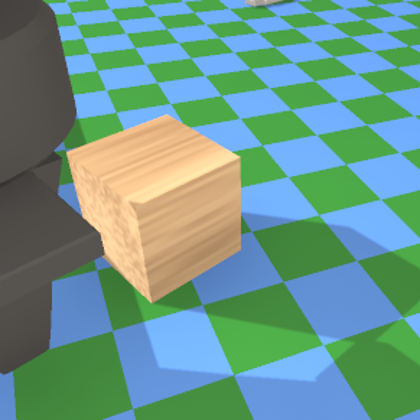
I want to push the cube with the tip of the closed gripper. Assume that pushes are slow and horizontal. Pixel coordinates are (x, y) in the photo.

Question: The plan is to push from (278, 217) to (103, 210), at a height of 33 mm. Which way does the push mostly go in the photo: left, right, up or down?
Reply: left

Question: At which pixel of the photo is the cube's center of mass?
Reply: (159, 204)

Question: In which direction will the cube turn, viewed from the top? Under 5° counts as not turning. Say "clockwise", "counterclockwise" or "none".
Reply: clockwise
